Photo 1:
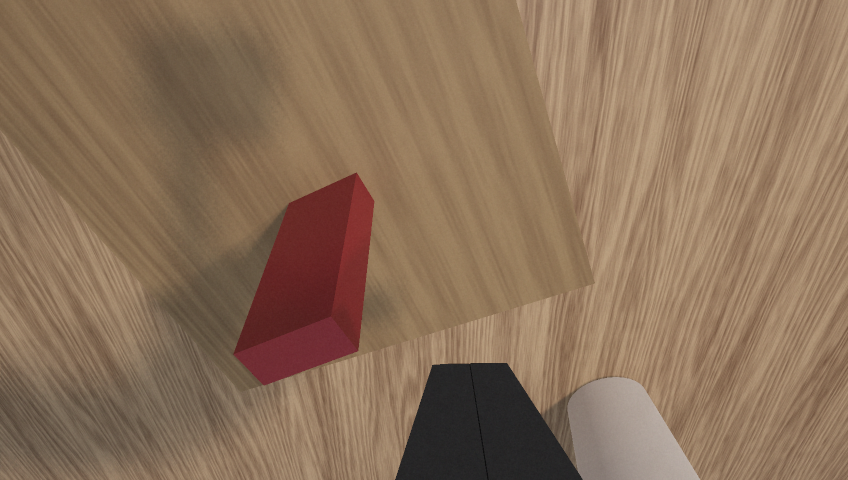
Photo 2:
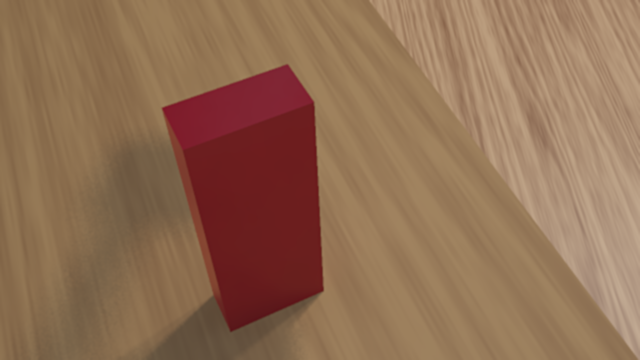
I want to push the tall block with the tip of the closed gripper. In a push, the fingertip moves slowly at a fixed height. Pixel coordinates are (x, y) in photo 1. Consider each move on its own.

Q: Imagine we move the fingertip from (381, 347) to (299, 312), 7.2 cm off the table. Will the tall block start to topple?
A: Yes

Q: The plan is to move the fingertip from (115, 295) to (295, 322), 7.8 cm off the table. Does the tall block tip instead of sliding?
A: Yes
